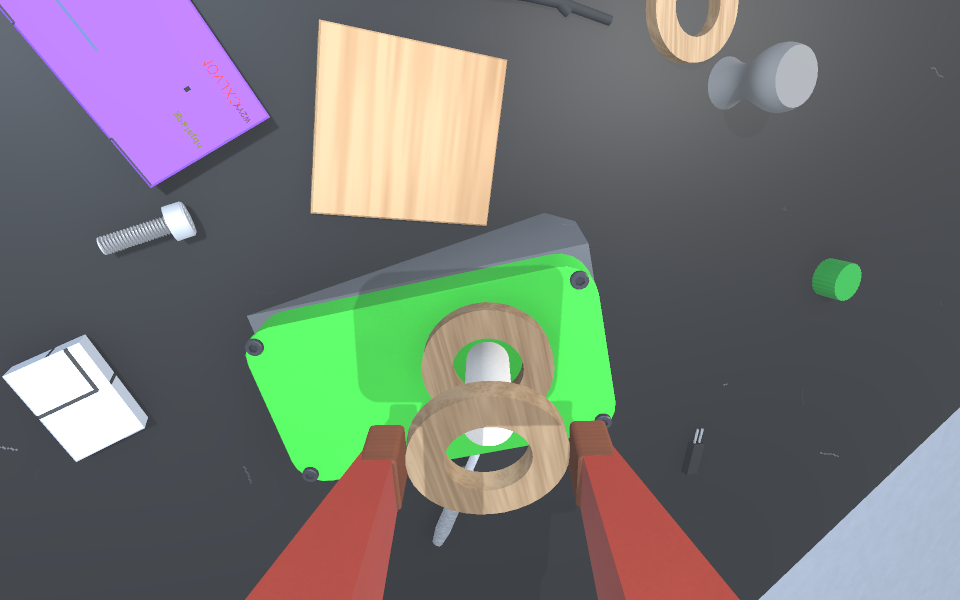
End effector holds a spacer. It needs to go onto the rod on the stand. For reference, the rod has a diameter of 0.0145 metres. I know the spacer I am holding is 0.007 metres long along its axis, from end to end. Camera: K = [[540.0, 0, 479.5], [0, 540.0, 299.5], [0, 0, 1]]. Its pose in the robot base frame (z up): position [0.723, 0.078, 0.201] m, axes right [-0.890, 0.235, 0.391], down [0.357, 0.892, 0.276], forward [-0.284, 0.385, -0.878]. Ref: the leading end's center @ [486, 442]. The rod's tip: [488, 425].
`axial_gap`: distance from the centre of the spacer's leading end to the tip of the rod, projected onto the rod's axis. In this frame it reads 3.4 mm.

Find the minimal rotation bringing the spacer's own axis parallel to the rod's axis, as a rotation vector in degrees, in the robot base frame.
[8, 2, -3]
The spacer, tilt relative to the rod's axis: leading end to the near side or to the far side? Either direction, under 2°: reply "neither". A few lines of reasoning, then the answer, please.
If it were straight, the spacer would be seen about 38° from end-on
It's seen about 46° from end-on
Its rear end leans 46 - 38 = 8° to the far side, so its leading end points to the near side
Final answer: near side
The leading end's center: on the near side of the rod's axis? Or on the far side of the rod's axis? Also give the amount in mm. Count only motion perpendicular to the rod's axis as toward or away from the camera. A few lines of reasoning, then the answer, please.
Leading end at [486, 442], rod at [488, 425]
Gap along the axis ≈ 3.4 mm
Pushed straight on, it lands at [486, 434]
Its miss has a component of 9.5 px to the far side
Scale that way ≈ 2.94 px/mm
Offset = 9.5 / 2.94 = 3.2 mm
Final answer: 3.2 mm to the far side
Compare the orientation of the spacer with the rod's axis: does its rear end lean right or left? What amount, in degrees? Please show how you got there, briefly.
Leading end at [486, 442]
10 mm back along its center line: [489, 470]
If it were straight, that would be at [486, 466]
The difference has a component of 2.4 px right
At about 3.85 px/mm, that's 2.4 / 3.85 = 0.6 mm
Its rear end leans asin(0.6 / 10) = 3° that way, so its leading end points left
Final answer: 3° right
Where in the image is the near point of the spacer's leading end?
[486, 380]
